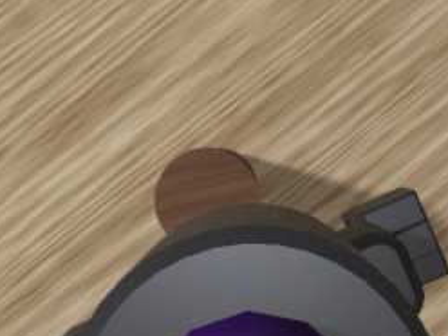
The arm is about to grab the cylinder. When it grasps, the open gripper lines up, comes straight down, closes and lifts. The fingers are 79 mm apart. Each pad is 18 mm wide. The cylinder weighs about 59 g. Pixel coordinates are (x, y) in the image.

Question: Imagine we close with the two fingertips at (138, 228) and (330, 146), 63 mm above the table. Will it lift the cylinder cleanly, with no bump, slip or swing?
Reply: Yes
